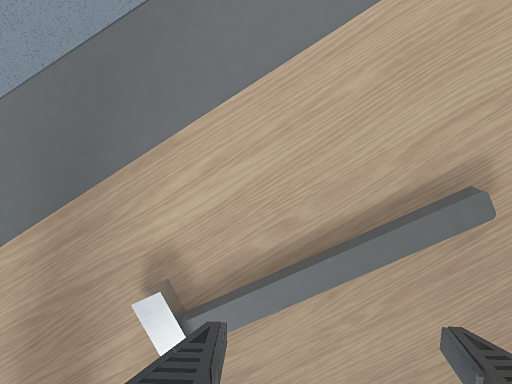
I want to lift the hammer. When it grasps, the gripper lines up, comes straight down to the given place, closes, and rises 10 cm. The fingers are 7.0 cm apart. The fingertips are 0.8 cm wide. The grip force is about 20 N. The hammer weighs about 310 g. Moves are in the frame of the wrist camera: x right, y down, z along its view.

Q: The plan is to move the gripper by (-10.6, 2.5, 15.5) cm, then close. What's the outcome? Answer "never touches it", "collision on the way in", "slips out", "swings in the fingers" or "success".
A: slips out

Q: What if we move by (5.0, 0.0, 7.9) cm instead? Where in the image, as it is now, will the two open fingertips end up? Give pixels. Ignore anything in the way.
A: (335, 283) and (473, 286)
